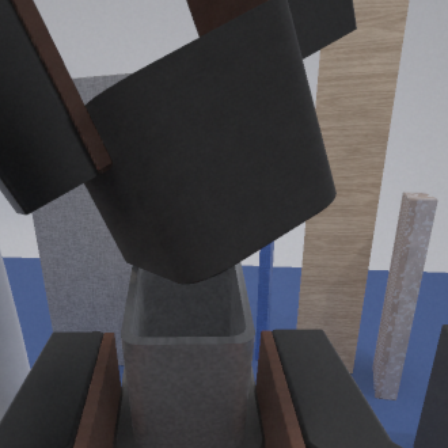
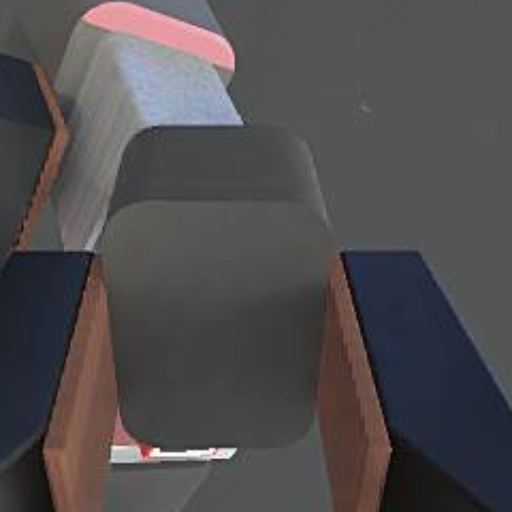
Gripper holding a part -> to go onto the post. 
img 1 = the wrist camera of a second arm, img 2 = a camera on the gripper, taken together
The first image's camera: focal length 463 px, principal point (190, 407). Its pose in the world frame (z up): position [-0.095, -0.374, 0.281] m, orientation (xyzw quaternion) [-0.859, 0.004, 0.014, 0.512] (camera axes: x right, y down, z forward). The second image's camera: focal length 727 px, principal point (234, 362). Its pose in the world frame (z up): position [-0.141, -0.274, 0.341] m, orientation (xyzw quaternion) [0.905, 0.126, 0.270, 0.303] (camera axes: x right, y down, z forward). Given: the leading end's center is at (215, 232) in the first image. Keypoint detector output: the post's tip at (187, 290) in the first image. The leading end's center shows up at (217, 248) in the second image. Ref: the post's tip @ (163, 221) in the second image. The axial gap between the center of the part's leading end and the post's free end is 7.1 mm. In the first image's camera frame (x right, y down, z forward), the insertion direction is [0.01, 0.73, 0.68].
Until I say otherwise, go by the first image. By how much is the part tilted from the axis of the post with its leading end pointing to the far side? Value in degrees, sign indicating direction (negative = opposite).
-8
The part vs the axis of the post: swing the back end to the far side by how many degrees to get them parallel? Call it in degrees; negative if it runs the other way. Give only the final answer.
-8
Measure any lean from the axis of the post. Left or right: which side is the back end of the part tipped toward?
Left
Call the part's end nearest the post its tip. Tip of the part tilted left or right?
Right
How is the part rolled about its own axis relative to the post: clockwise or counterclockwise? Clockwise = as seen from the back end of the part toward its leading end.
Counterclockwise
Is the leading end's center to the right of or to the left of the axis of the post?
Right
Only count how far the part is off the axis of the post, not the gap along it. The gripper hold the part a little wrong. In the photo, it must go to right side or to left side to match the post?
Left side
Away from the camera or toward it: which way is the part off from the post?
away
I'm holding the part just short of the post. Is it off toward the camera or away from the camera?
It's off away from the camera.
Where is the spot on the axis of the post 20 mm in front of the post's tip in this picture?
(185, 131)
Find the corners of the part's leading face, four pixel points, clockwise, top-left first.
(119, 261), (229, 195), (355, 191), (194, 292)
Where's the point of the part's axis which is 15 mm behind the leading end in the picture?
(167, 114)
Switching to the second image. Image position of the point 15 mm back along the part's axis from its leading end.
(217, 317)
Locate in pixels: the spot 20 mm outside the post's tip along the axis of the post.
(211, 342)
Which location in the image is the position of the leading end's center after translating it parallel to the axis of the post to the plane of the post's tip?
(200, 209)
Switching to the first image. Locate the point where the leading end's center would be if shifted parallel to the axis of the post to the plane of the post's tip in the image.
(214, 280)
